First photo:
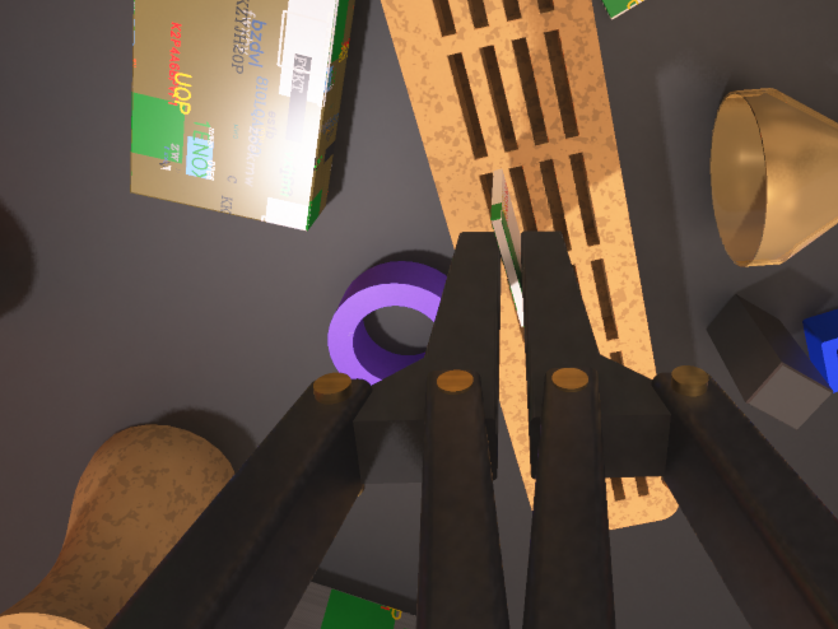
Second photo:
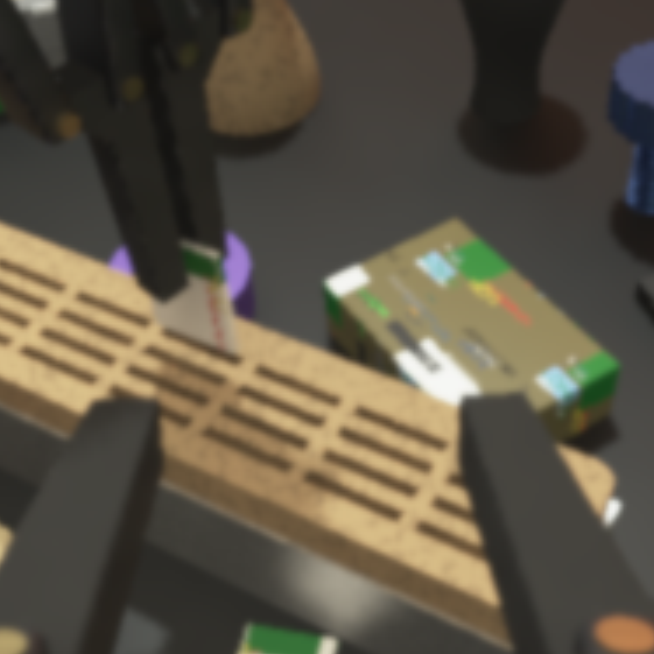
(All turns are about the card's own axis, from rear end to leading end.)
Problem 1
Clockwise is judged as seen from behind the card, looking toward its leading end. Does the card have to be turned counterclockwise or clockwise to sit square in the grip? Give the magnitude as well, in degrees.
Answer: Clockwise, 14 degrees
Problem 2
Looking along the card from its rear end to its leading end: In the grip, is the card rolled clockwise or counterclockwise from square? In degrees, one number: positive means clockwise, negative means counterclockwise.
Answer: -14
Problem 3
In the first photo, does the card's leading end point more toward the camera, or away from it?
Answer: Away
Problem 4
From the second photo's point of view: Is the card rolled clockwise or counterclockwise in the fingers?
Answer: Counterclockwise
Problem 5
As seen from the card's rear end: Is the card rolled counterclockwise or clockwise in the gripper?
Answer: Counterclockwise
